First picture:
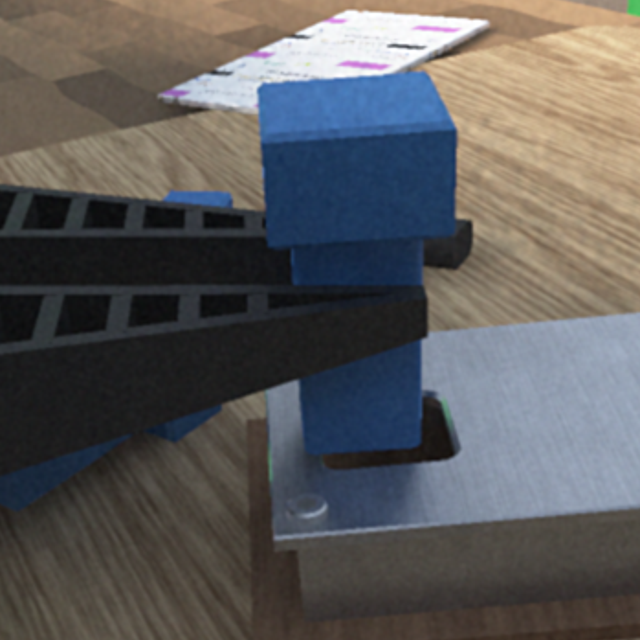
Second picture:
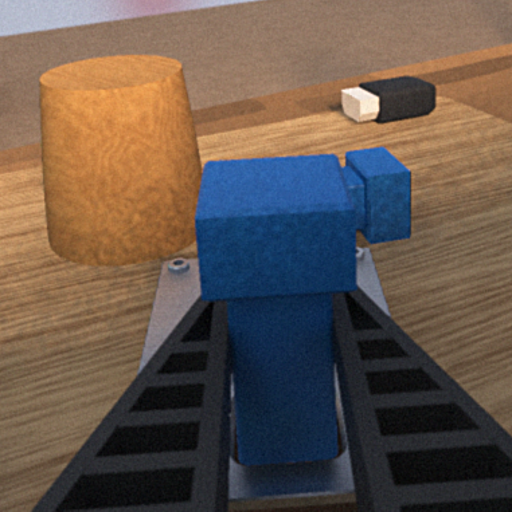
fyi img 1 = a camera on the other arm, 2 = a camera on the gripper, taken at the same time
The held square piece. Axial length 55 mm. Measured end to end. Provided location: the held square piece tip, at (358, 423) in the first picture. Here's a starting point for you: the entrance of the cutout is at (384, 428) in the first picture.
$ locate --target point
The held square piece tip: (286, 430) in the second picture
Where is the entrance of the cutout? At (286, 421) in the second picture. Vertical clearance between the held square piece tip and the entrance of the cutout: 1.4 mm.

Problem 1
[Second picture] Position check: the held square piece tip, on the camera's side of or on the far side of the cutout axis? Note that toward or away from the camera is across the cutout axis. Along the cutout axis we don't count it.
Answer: camera's side
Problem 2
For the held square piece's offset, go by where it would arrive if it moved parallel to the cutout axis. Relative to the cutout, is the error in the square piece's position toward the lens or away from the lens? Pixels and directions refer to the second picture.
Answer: Toward the lens
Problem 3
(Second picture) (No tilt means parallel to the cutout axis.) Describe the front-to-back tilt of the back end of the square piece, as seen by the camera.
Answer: Leaning away from the camera
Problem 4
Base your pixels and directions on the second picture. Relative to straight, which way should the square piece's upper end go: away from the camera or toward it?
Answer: Its upper end should go toward the camera.
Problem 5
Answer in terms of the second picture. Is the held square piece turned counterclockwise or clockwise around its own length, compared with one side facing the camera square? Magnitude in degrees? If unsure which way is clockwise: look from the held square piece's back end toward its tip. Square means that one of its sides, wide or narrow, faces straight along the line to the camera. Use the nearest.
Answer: 0 deg
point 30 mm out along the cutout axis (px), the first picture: (377, 264)
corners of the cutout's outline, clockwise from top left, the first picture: (315, 402), (439, 390), (459, 456), (324, 469)
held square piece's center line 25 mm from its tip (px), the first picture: (355, 287)
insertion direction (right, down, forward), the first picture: [0.09, 0.84, 0.54]
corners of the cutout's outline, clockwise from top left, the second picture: (235, 391), (333, 384), (344, 455), (233, 464)
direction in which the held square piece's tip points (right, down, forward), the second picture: [0.05, 0.96, 0.27]
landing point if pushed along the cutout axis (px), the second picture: (287, 436)
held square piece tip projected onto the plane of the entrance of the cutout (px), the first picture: (358, 430)
